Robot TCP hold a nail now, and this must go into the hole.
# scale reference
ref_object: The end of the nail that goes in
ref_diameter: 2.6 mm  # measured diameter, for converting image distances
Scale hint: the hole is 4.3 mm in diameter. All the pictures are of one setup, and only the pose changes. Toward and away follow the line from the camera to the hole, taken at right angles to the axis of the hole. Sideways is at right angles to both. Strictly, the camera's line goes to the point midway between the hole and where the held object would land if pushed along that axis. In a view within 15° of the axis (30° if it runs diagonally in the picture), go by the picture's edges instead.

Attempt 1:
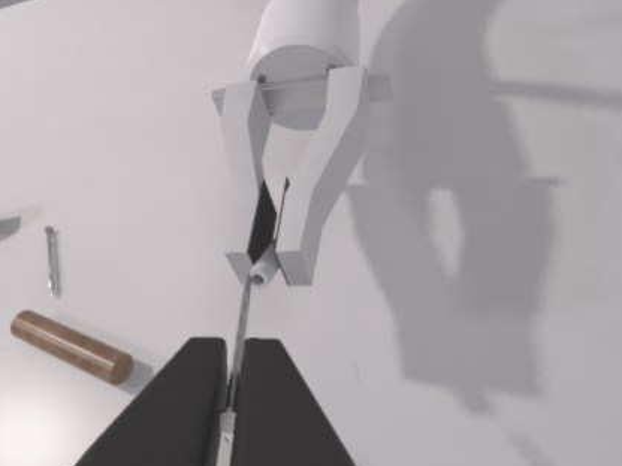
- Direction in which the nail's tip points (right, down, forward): [0.04, -0.36, 0.93]
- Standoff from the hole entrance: 6.3 mm

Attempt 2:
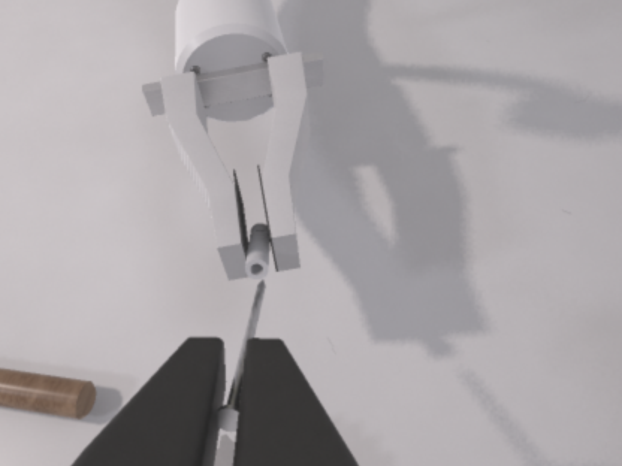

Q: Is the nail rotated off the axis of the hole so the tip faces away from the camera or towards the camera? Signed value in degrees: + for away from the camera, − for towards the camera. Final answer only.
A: +3
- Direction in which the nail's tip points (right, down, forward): [0.12, -0.30, 0.94]
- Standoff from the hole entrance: 5.6 mm

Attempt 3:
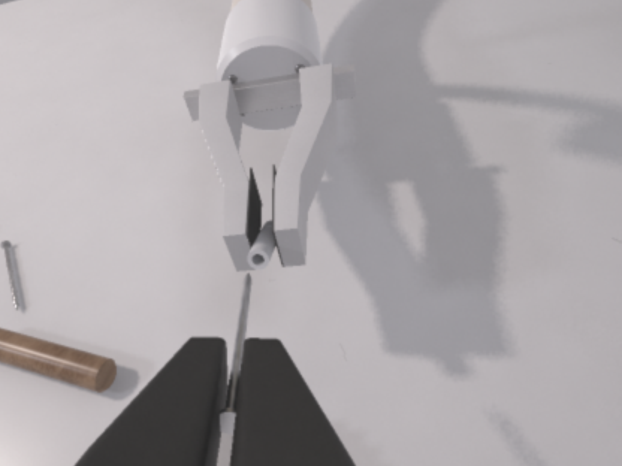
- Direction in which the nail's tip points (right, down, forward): [0.04, -0.36, 0.93]
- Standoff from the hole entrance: 13.1 mm

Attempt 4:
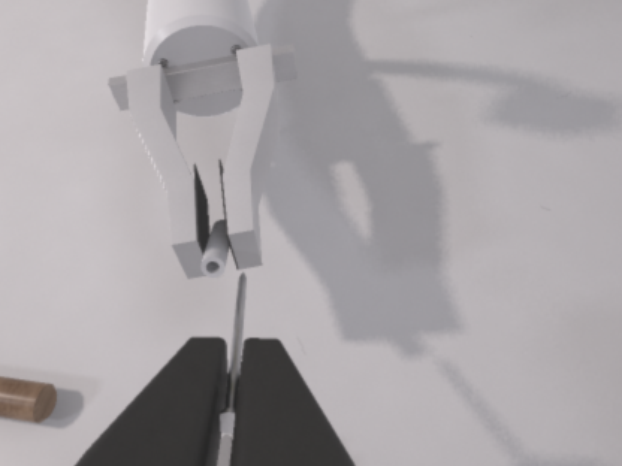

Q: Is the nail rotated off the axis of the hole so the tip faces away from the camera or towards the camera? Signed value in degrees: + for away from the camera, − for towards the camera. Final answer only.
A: 0
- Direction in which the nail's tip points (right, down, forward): [0.01, -0.36, 0.93]
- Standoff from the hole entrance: 0.2 mm

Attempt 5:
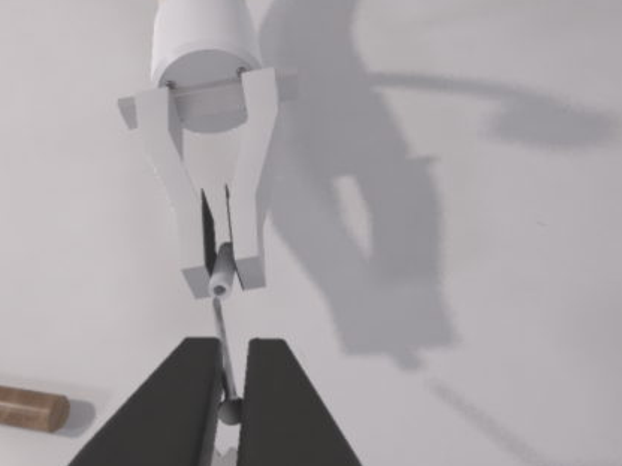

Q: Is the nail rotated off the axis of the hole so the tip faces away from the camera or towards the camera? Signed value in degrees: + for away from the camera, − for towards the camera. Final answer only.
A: +14
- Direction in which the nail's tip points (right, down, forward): [-0.17, -0.17, 0.97]
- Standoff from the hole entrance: 6.0 mm

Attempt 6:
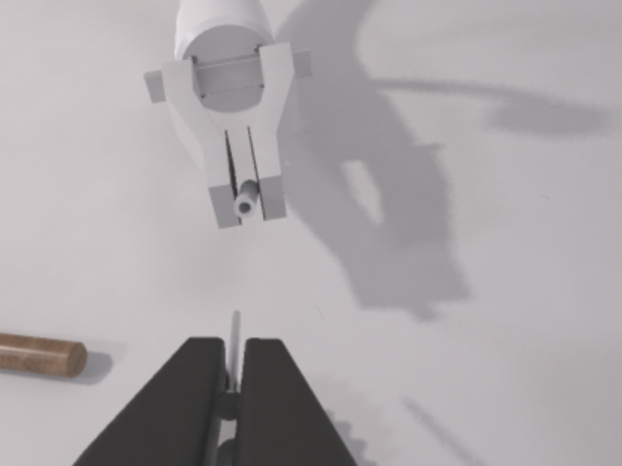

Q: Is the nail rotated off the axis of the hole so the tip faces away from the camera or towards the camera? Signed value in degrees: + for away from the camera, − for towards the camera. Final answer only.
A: +11
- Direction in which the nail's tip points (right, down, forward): [-0.03, -0.07, 1.00]
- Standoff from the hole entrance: 20.6 mm

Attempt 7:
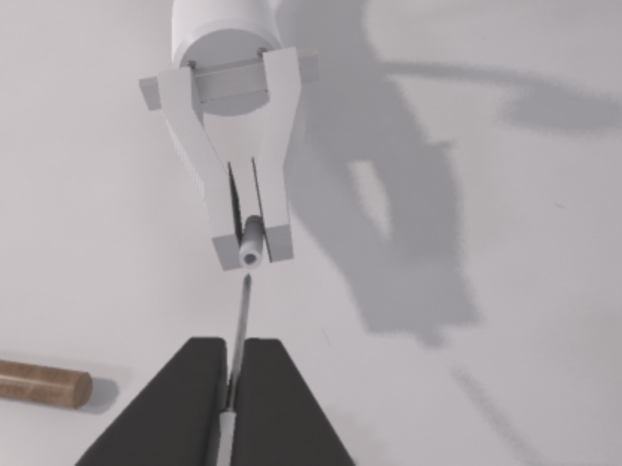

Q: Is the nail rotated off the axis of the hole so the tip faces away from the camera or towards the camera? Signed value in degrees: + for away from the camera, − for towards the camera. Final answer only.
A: 0
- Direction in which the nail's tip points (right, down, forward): [0.04, -0.36, 0.93]
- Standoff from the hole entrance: 8.1 mm

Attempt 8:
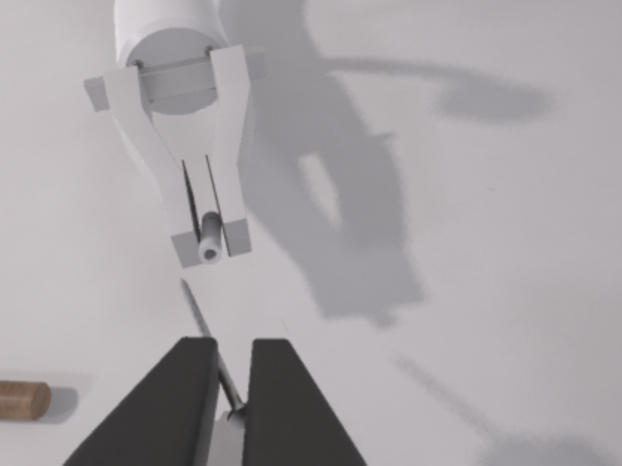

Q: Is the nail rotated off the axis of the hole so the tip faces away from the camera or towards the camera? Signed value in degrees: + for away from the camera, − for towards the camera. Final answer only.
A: +3
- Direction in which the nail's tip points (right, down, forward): [-0.38, -0.33, 0.86]
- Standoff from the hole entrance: 13.2 mm
